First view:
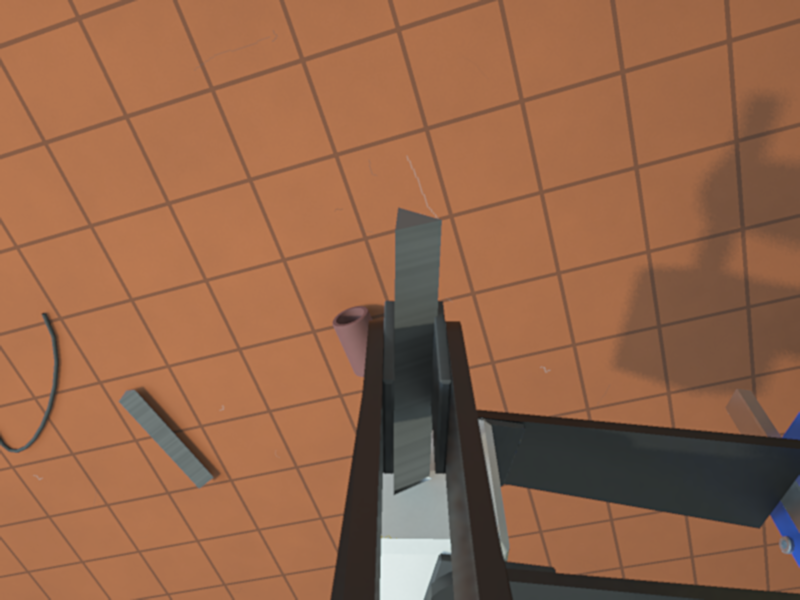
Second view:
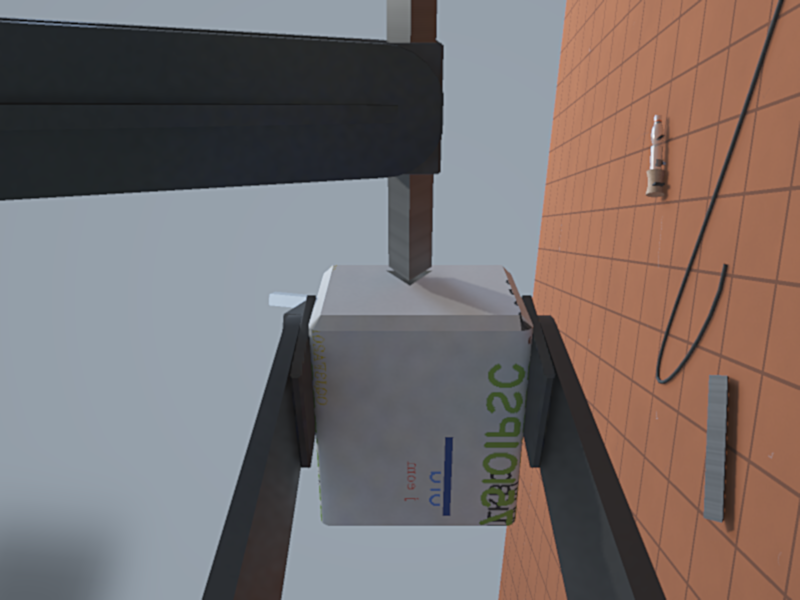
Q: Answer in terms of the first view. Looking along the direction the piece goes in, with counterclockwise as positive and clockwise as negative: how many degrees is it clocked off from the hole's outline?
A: -3°
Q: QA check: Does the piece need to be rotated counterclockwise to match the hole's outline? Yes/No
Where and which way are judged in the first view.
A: Yes
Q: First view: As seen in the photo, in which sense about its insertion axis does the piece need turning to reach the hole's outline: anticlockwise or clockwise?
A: anticlockwise
